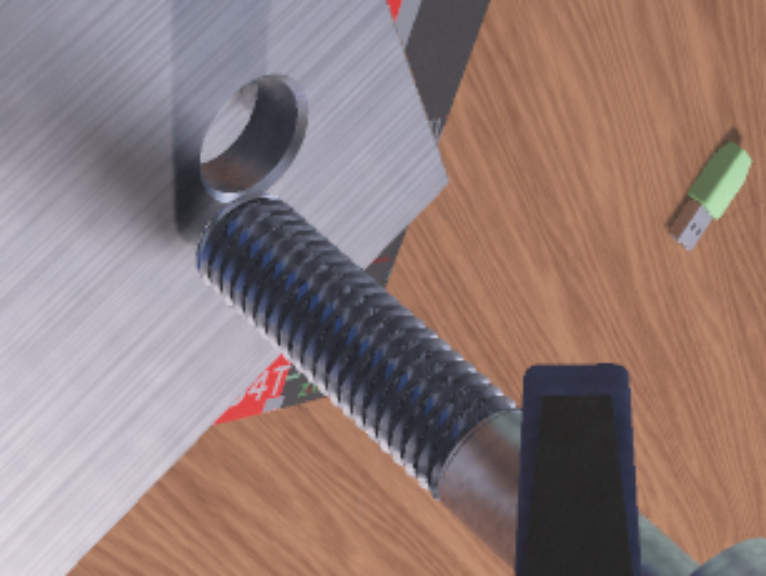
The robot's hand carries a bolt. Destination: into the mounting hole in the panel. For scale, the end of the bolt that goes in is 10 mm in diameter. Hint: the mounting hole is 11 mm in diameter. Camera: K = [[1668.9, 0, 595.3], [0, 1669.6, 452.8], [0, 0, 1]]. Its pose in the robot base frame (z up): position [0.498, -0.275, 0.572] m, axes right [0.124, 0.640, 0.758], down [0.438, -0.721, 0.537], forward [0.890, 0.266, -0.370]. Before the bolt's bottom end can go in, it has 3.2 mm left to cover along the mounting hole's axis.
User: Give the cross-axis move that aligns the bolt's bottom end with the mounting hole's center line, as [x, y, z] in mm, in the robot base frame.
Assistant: [-4.1, 6.8, 0.0]
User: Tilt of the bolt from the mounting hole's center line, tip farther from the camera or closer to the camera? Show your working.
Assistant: If it were straight, the bolt would be seen about 54° from end-on
It's seen about 51° from end-on
Its tail end leans 54 - 51 = 3° closer to the camera, so its tip points farther from the camera
Answer: farther
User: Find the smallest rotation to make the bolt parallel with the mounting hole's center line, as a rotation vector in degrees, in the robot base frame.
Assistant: [-6, 2, 0]
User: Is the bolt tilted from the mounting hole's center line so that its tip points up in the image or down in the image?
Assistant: up
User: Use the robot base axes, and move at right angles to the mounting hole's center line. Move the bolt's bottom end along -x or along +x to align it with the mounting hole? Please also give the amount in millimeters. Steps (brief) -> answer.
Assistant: Move down in the image ≈ -7.7 mm, along [0.30, -0.96, 0.00]
Move farther from the camera ≈ -1.9 mm, along [0.96, 0.30, 0.00]
x: -7.7 × 0.3 + -1.9 × 0.96 = -4.1 mm
Answer: -x, 4.1 mm
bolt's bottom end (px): (240, 238)
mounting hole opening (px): (255, 140)
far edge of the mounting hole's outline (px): (286, 163)
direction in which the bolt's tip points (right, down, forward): [-0.68, -0.59, 0.43]
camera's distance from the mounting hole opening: 14.9 cm
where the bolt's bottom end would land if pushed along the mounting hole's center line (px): (215, 220)
